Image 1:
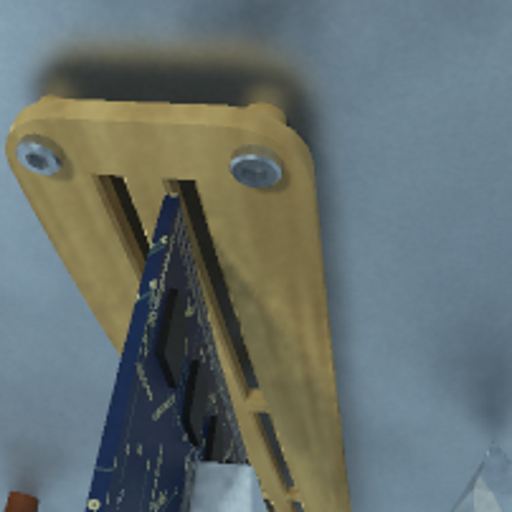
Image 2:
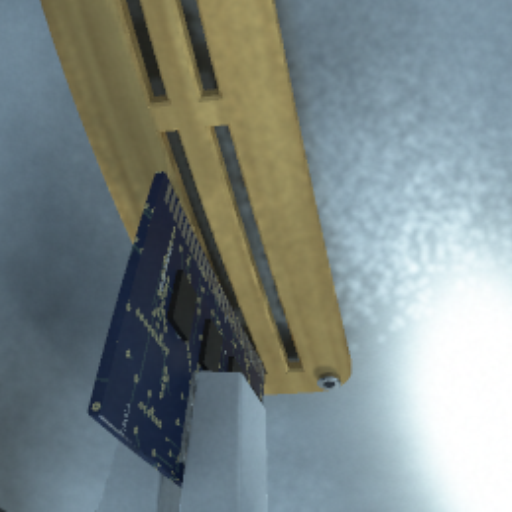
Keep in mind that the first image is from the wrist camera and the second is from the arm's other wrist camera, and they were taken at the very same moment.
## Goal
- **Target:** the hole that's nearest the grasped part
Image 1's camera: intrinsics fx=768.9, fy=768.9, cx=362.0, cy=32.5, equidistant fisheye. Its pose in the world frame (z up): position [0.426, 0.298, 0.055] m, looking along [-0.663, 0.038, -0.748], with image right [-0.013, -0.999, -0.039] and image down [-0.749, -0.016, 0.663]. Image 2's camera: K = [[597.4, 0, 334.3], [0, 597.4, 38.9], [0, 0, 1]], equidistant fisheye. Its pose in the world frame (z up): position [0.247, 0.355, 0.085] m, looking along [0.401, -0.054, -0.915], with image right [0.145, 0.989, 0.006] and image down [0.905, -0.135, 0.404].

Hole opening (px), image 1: [225, 320]
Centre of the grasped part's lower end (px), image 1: [213, 353]
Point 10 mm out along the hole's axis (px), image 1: [216, 383]
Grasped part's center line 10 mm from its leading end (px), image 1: [203, 413]
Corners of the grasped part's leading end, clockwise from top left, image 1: [166, 199], [180, 200], [246, 450], [237, 449]
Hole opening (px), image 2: [219, 276]
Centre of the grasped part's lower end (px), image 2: [220, 292]
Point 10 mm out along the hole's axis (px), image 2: [211, 315]
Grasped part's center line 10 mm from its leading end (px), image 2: [213, 339]
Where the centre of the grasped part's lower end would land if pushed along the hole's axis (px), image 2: [224, 273]
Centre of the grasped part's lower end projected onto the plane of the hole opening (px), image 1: [218, 322]
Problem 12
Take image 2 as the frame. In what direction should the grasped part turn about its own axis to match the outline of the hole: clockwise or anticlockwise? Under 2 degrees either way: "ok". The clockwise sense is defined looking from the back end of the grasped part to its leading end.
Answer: ok
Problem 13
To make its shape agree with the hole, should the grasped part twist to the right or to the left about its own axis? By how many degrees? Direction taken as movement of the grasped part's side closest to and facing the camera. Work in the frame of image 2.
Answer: 0.0 degrees
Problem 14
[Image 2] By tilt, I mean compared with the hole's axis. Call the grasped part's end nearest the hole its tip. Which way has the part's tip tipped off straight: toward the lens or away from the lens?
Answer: Toward the lens, by 8.8°.
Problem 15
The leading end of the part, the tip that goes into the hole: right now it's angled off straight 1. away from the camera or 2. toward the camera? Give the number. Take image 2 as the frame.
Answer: 2
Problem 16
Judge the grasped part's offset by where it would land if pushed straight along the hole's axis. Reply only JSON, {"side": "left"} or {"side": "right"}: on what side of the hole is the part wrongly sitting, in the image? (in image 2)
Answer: {"side": "right"}
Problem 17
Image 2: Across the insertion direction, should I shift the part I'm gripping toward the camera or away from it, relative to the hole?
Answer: I should shift it away from the camera.
